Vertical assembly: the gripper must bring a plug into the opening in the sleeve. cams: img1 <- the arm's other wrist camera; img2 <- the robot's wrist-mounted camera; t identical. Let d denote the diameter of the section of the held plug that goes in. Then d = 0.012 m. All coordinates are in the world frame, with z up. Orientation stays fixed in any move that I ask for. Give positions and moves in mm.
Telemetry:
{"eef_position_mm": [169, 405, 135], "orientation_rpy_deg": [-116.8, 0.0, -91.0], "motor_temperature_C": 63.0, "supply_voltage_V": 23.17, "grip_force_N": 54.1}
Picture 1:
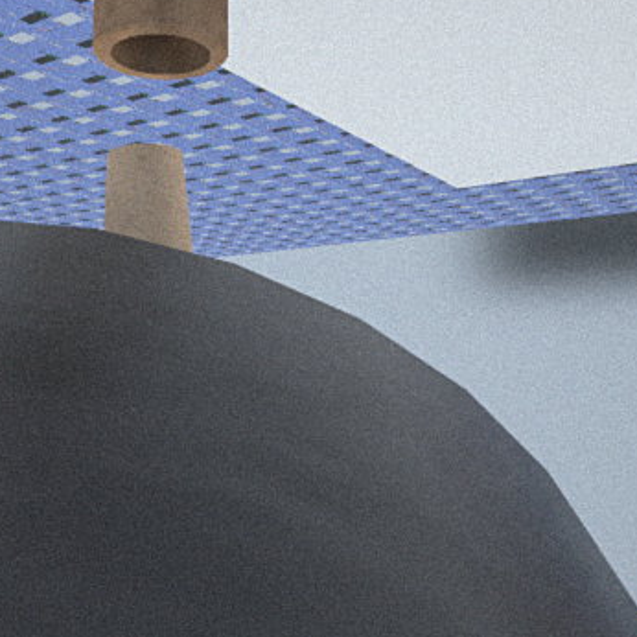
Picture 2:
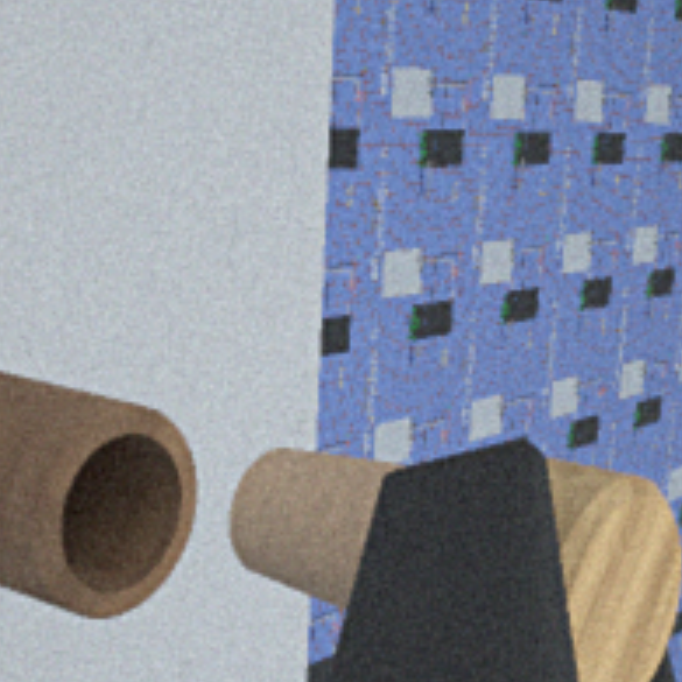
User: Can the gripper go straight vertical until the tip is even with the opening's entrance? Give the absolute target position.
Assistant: [169, 405, 123]
